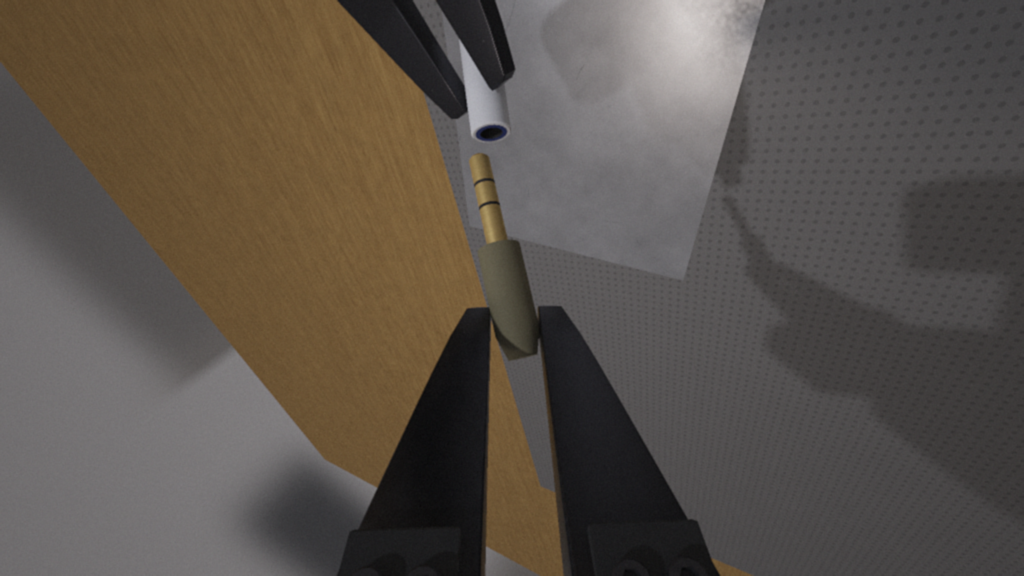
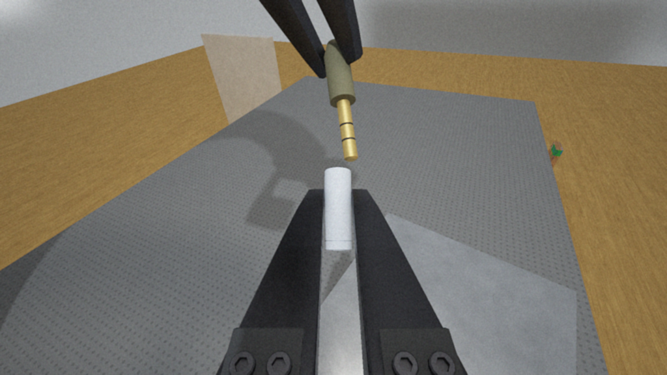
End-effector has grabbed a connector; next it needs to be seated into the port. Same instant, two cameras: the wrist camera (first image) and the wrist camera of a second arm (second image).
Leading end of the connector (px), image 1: (478,157)
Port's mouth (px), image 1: (491,133)
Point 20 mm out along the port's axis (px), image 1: (500,197)
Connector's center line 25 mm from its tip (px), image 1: (495,232)
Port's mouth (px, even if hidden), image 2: (337,171)
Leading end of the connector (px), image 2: (351,160)
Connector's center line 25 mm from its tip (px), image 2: (344,110)
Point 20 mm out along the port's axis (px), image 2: (337,130)
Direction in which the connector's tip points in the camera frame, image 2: [0.12, 0.97, -0.22]
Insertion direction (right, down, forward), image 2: [0.00, 0.97, -0.23]
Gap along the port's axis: 5.0 mm
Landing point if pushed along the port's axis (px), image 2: (351,170)
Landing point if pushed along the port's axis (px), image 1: (476,141)

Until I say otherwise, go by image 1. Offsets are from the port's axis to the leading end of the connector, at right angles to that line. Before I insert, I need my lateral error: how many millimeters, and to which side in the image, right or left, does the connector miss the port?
4.8 mm, left

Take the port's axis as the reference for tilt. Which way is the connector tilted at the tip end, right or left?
Left

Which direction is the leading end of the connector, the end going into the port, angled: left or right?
left

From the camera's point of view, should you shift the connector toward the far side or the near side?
The near side

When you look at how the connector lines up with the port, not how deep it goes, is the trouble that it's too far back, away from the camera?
Yes

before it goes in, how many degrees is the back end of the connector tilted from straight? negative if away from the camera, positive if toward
+5°

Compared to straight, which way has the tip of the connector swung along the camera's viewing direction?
Away from the camera

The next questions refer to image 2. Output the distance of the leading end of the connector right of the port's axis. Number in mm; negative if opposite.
6.3

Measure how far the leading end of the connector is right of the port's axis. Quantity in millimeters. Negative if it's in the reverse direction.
6.3
